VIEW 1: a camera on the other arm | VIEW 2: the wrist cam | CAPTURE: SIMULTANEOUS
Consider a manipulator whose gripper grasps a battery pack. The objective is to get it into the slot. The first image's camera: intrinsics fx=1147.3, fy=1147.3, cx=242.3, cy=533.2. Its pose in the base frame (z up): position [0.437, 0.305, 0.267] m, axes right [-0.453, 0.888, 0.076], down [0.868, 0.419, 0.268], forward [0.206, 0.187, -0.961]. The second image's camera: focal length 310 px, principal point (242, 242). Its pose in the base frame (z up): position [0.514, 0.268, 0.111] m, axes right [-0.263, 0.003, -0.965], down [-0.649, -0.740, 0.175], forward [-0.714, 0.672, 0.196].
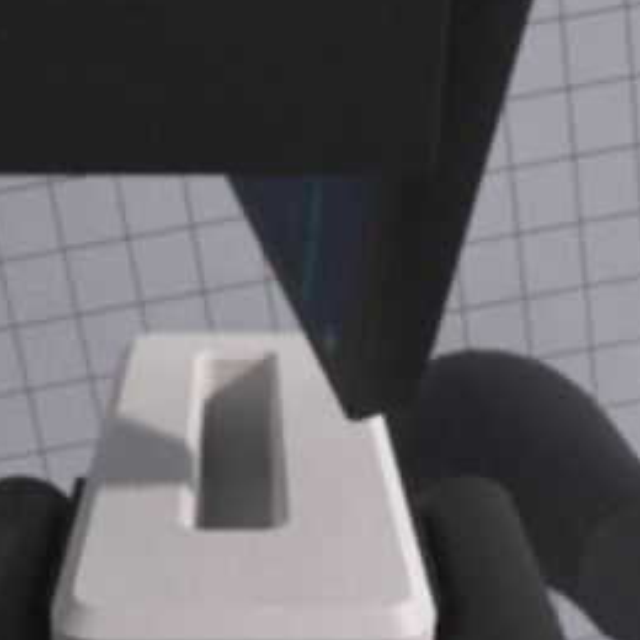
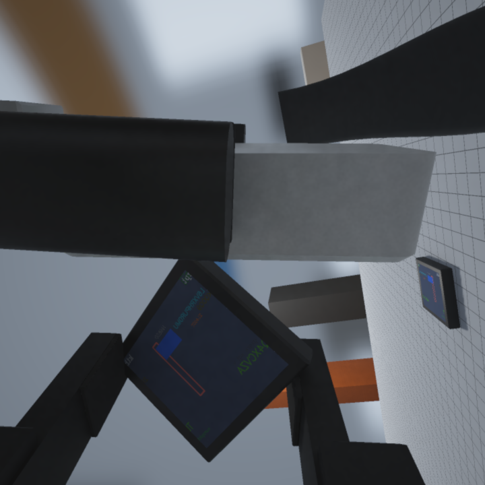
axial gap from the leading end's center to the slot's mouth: 23 mm
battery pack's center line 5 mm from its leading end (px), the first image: (296, 209)
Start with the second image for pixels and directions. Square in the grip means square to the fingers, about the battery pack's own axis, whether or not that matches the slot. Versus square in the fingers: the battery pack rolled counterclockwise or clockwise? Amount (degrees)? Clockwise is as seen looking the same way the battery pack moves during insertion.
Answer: 21.9 deg counterclockwise
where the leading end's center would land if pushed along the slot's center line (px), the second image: (249, 229)
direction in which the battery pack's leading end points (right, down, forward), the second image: [0.56, -0.76, -0.34]
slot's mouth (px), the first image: (235, 425)
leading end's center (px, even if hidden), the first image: (294, 239)
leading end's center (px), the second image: (248, 299)
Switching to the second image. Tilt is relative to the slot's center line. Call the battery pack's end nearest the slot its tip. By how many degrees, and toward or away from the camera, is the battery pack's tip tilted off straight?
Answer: 2.4 degrees, toward the camera.
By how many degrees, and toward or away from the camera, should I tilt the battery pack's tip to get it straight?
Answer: 2.4 degrees, away from the camera.
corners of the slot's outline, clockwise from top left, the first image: (202, 352), (270, 352), (281, 525), (187, 525)
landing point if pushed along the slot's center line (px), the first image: (289, 426)
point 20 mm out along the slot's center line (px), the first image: (235, 267)
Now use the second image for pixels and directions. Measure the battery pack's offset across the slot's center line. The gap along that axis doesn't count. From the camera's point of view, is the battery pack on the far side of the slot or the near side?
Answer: The far side
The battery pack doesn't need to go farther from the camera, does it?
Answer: No, it doesn't.
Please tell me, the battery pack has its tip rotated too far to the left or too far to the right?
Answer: Too far to the right.
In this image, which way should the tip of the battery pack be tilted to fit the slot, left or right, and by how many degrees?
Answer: Left, 34.3 degrees
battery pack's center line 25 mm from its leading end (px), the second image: (207, 350)
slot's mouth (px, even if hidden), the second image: (249, 236)
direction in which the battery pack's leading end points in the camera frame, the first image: [-0.02, 0.45, 0.89]
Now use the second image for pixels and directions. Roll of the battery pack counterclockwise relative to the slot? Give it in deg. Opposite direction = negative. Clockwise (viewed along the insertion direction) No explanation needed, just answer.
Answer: 21.5
